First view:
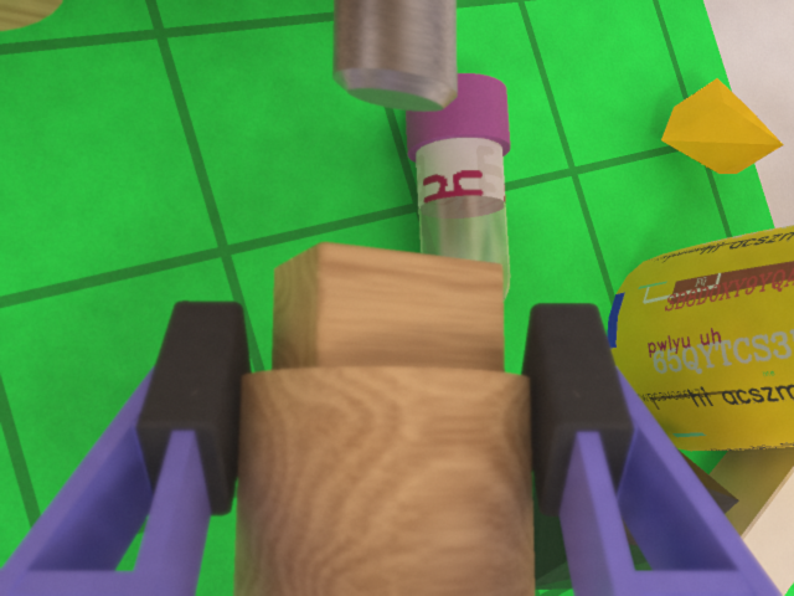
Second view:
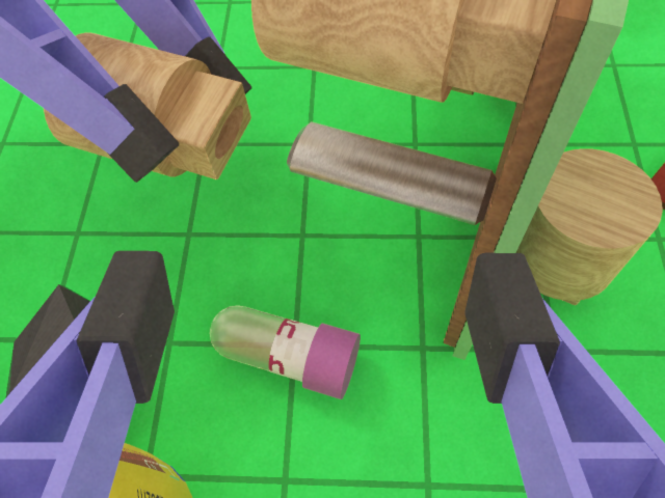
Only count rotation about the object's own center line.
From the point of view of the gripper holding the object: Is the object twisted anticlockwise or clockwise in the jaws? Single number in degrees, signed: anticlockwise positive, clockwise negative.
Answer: -26

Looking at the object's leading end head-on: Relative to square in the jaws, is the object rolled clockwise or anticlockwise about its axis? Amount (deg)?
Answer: Anticlockwise, 26°

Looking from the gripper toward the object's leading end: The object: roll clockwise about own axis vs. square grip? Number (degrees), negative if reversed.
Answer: 26

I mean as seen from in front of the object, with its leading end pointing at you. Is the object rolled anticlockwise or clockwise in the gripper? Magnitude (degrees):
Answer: Anticlockwise, 26°
